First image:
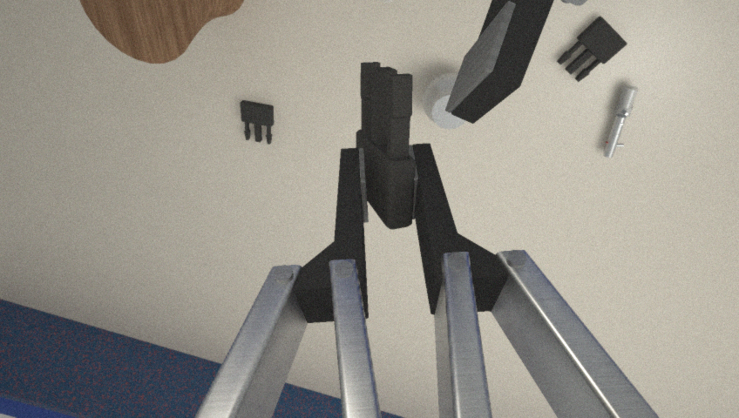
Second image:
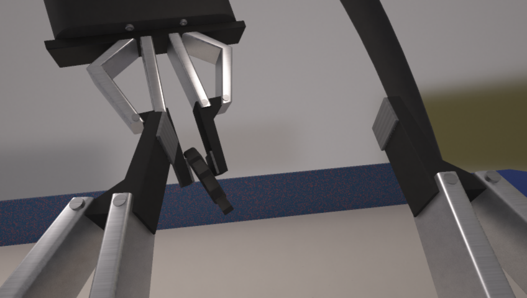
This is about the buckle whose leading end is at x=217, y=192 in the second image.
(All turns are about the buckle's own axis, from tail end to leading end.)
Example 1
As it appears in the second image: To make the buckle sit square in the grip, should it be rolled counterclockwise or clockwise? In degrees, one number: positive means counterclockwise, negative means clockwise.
-17
